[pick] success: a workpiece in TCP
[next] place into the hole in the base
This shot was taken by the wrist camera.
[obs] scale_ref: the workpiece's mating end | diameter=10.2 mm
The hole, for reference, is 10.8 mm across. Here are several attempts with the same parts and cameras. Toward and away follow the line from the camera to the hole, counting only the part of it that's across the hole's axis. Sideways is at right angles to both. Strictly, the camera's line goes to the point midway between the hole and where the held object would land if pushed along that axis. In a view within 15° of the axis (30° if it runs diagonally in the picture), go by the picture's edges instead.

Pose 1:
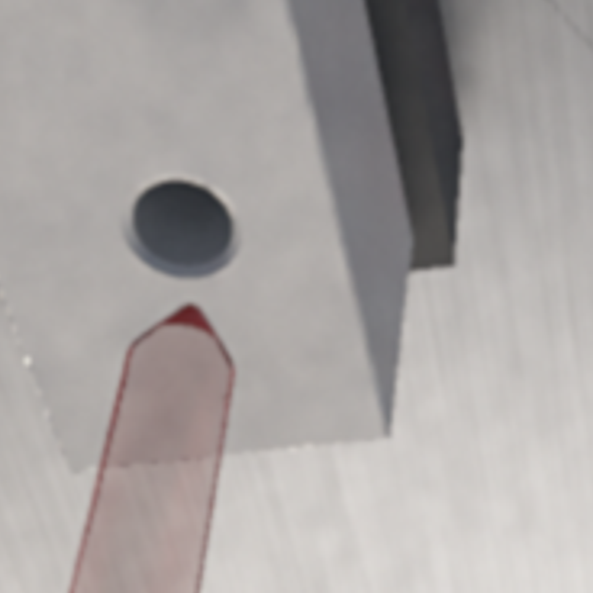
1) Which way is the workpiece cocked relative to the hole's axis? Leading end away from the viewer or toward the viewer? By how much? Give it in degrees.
toward, 0.6°
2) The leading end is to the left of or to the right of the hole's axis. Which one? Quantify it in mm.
right, 3.4 mm

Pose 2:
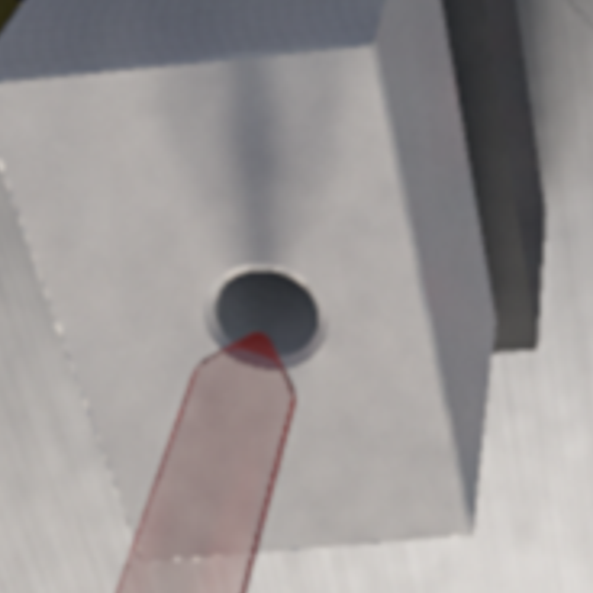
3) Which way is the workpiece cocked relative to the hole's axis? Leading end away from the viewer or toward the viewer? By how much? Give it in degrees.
0.0°
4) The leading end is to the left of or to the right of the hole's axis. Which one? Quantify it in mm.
0.0 mm
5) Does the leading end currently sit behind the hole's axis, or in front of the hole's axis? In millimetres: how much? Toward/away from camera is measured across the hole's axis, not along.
0.0 mm

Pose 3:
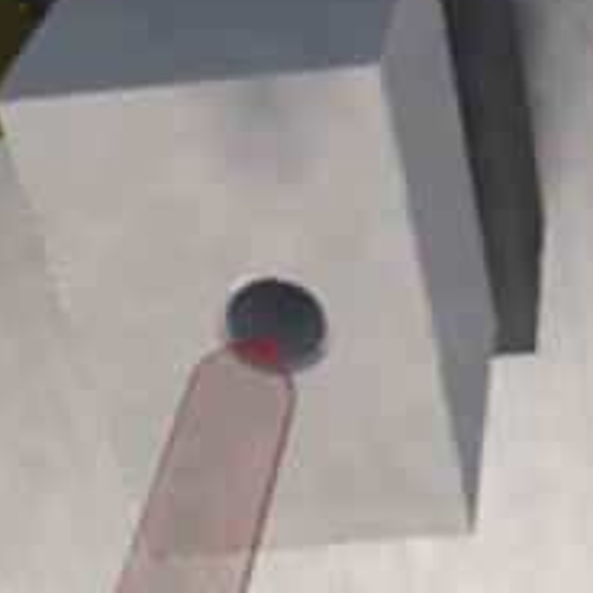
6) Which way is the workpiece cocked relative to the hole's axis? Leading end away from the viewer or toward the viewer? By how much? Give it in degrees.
0.0°
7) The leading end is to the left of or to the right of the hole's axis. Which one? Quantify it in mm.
left, 1.2 mm
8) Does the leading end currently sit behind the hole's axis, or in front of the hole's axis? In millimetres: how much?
in front, 4.4 mm

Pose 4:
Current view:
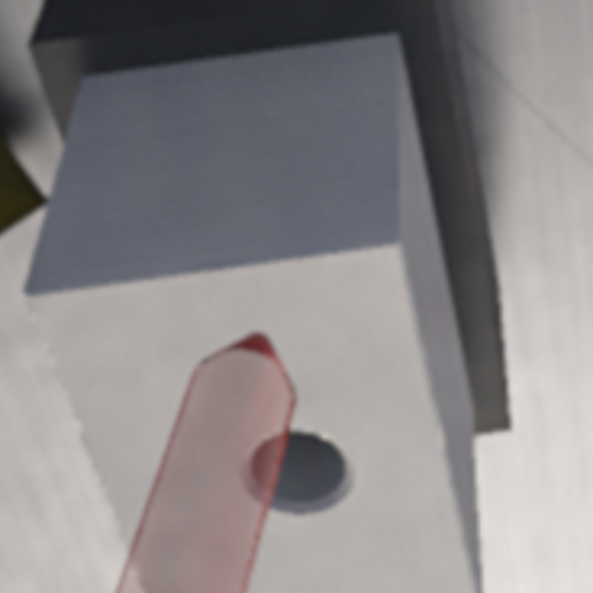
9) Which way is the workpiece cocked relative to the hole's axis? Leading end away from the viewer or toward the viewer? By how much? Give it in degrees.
away, 2.7°
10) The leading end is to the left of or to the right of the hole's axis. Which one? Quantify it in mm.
left, 5.2 mm
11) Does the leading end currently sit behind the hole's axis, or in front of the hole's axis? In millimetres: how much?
in front, 22.6 mm

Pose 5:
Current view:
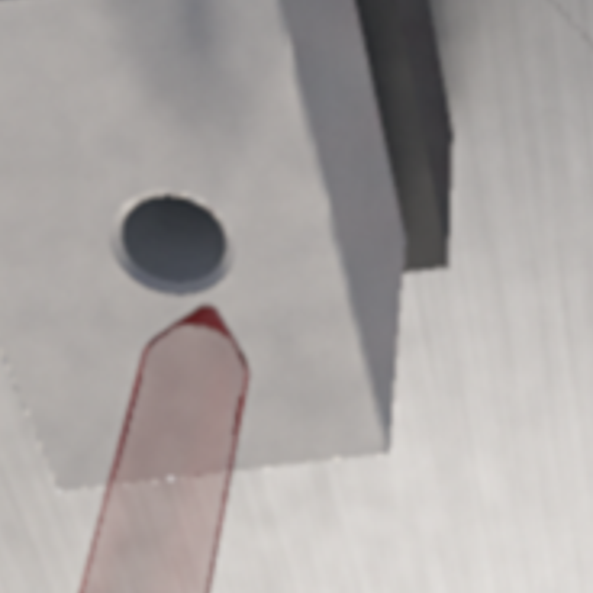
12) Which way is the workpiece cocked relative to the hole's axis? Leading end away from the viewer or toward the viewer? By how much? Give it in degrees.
0.0°
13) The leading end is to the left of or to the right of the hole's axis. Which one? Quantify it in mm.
right, 4.9 mm
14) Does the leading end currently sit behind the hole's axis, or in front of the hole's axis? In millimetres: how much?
behind, 0.4 mm
